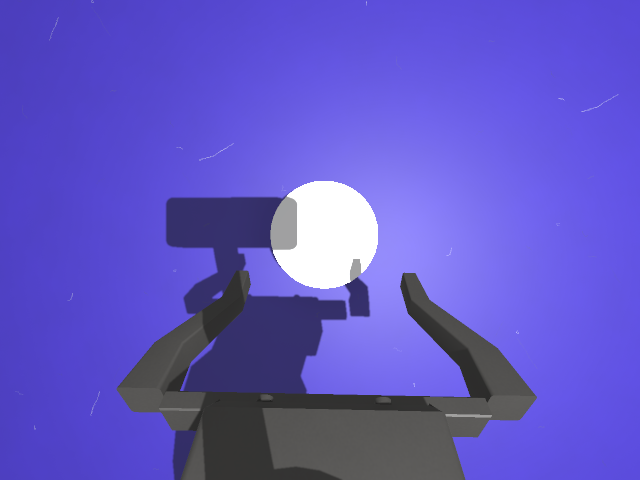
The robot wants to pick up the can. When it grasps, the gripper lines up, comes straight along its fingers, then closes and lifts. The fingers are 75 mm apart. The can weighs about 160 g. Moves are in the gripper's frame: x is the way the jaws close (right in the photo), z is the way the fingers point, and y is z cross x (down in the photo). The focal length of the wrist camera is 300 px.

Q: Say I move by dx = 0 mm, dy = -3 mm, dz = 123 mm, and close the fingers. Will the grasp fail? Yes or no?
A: Yes

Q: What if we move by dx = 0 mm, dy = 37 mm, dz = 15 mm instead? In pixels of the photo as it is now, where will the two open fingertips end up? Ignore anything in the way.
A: (263, 307) and (386, 309)

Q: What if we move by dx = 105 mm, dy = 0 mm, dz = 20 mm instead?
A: (449, 255) and (588, 257)

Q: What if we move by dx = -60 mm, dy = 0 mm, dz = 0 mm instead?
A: (131, 276) and (280, 278)

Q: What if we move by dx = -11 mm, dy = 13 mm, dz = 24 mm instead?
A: (243, 267) and (370, 269)

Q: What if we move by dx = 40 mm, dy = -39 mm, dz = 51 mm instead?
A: (331, 166) and (465, 167)

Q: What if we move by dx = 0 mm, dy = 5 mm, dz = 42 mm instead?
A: (264, 239) and (385, 240)

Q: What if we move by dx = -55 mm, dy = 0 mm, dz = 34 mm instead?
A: (169, 238) and (295, 240)

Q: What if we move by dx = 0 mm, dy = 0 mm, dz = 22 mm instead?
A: (258, 251) and (393, 253)
